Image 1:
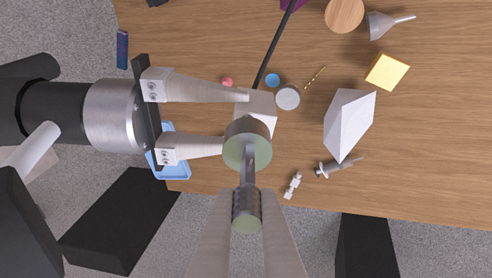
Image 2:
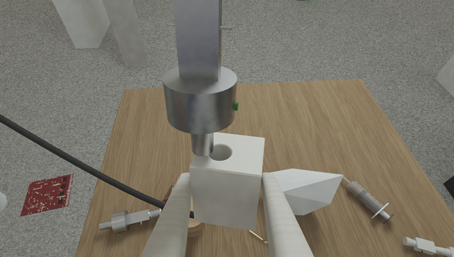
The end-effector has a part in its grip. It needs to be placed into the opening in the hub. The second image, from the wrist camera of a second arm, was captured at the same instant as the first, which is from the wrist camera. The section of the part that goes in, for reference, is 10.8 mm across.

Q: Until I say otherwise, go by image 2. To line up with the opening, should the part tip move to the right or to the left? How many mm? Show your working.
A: Tip at (202, 149), opening at (219, 151)
Gap along the axis ≈ 3.8 mm
Pushed straight in, it lands at (202, 155)
Its miss has a component of 16.8 px to the left
Scale that way ≈ 1.98 px/mm
Offset = 16.8 / 1.98 = 8.5 mm
Final answer: 8.5 mm right
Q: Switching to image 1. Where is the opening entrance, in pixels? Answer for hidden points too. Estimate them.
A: (250, 127)
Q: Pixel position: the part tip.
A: (247, 120)
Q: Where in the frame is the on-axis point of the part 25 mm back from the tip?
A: (247, 140)
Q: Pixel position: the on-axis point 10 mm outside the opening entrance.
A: (251, 135)
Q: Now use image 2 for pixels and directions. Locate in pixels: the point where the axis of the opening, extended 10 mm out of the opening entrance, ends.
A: (219, 136)
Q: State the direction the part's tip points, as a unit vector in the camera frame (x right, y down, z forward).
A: [-0.03, 0.82, 0.57]
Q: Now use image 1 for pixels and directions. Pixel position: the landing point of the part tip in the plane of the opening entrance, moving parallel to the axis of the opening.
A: (247, 118)
